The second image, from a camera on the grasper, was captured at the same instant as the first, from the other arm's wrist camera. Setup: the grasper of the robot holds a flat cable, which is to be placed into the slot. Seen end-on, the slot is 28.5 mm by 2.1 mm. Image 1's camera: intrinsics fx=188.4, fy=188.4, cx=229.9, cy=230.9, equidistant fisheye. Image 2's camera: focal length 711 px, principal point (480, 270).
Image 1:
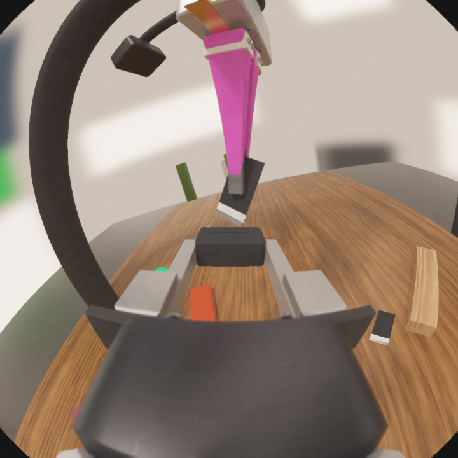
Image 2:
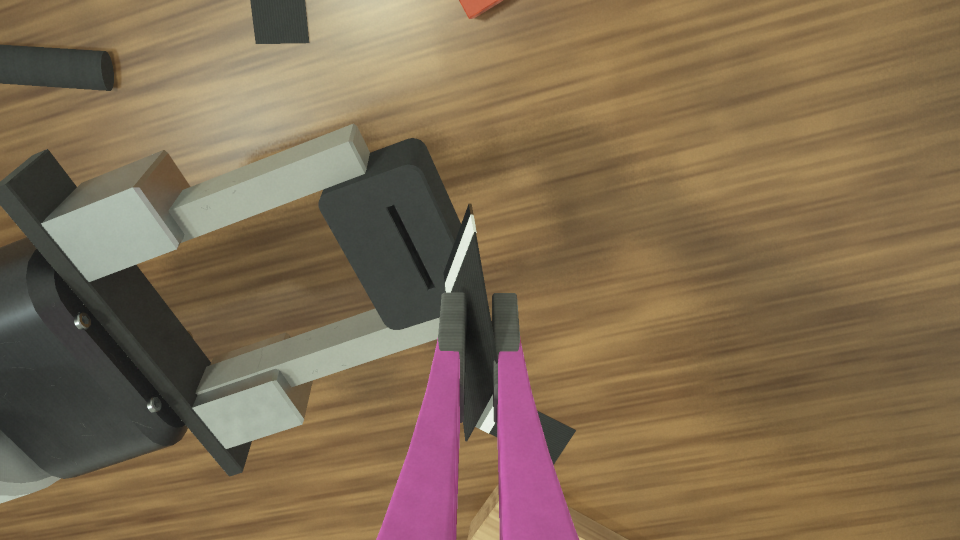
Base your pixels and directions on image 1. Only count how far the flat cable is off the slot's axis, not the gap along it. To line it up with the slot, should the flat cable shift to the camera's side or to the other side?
the camera's side
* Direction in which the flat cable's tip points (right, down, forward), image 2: [-0.13, -0.76, 0.64]
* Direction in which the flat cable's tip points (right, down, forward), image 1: [-0.31, 0.88, 0.35]
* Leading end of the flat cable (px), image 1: (228, 219)
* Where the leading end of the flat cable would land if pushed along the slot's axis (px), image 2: (457, 230)

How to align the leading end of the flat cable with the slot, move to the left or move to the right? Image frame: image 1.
Right

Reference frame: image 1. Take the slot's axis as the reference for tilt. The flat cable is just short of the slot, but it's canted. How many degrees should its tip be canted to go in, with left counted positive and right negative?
-17.9°

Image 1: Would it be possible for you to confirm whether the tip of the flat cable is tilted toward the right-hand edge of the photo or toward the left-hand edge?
It is tilted toward the left-hand edge.
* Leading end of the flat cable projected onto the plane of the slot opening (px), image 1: (228, 225)
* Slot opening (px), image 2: (411, 249)
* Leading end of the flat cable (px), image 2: (456, 240)
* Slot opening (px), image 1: (229, 232)
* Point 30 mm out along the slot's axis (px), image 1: (229, 192)

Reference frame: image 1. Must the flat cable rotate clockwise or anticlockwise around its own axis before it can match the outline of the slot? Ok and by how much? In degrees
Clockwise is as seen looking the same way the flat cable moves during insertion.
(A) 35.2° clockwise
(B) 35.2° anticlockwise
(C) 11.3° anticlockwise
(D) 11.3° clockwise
B
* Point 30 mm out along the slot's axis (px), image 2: (404, 313)
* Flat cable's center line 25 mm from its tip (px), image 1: (238, 190)
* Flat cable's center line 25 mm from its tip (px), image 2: (467, 314)
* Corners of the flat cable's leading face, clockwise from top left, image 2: (468, 204), (471, 204), (446, 272), (443, 271)

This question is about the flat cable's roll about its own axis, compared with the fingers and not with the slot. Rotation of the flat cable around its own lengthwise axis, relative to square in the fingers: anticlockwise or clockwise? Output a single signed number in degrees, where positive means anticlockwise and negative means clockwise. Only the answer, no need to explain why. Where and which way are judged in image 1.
-15.6

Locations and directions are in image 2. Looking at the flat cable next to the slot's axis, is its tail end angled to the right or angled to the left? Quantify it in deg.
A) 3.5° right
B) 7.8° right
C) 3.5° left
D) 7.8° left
B
